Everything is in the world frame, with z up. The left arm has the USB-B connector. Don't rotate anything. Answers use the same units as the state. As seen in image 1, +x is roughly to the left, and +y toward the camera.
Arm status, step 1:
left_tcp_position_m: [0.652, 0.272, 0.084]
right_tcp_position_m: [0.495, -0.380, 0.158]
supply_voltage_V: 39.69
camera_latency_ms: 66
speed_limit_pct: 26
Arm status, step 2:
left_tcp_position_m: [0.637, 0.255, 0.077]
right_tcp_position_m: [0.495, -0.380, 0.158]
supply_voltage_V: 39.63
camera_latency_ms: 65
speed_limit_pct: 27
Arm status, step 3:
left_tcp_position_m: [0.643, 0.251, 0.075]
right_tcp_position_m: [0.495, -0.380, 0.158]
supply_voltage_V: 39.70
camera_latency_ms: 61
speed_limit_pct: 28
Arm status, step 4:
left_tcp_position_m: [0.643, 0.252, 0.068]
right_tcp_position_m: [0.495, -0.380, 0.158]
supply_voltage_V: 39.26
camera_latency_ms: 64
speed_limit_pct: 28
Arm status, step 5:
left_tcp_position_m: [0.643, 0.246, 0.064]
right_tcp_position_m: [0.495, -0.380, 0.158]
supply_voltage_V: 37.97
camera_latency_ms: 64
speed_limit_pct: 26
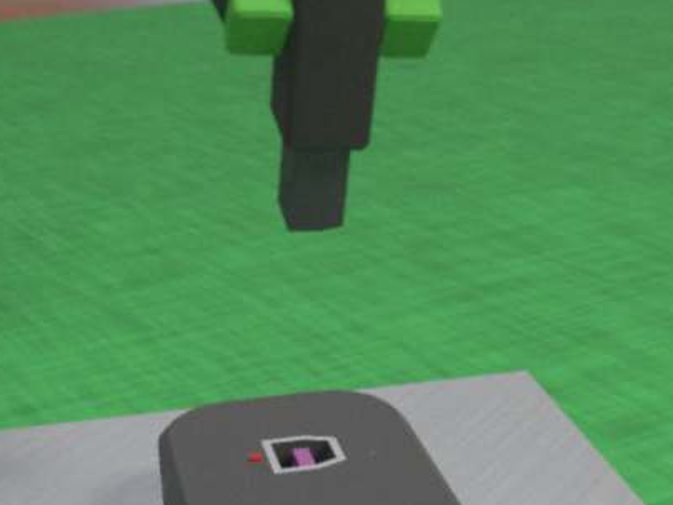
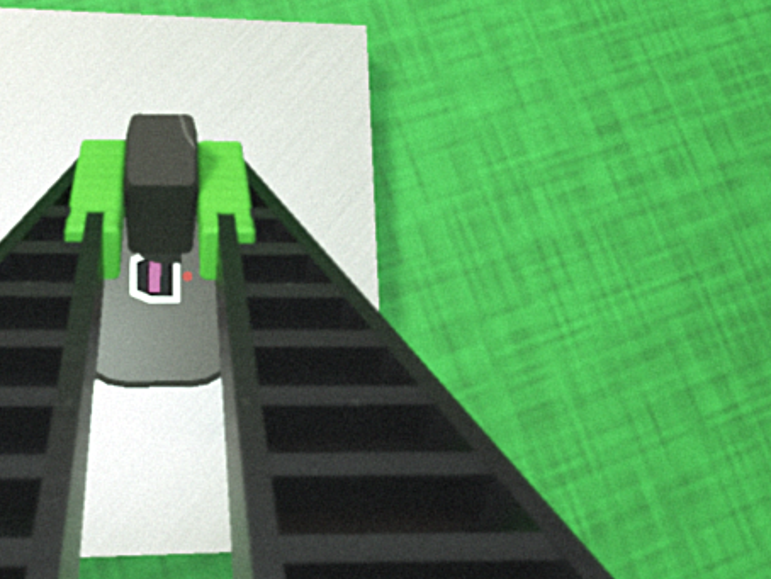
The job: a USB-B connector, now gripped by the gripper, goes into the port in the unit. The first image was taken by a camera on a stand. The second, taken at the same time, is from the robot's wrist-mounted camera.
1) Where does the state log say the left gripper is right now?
[0.643, 0.246, 0.064]
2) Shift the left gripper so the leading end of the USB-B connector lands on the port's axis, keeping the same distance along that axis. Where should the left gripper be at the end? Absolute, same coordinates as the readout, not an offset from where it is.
[0.645, 0.243, 0.064]
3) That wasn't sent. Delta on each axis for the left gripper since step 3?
[0.000, -0.005, -0.011]
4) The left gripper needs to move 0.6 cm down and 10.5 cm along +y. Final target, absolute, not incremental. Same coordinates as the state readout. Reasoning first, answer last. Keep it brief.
Now at [0.643, 0.246, 0.064]
Move by [0.000, 0.105, -0.006]
x: 0.643 + 0.000 = 0.643
y: 0.246 + 0.105 = 0.351
z: 0.064 - 0.006 = 0.058
Answer: [0.643, 0.351, 0.058]
